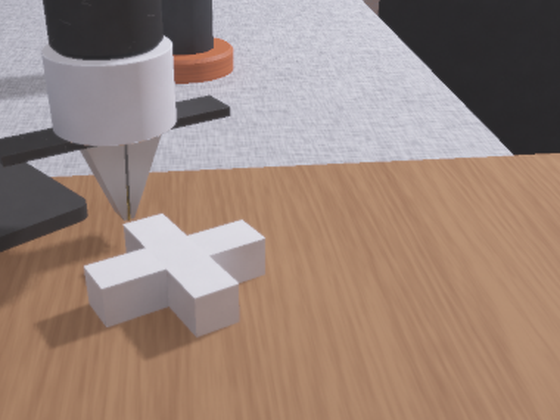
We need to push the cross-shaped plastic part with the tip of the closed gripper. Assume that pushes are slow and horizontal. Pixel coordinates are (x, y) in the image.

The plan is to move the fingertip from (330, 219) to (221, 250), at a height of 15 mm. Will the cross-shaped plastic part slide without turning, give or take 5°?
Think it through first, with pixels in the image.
In the image, it goes mostly left.
The center of mass is at (178, 270). Projected to the push's height, it's at (177, 263).
The push's line passes through the center of mass.
Pushing left, through the center of mass, slides it with almost no turn.
Answer: Yes
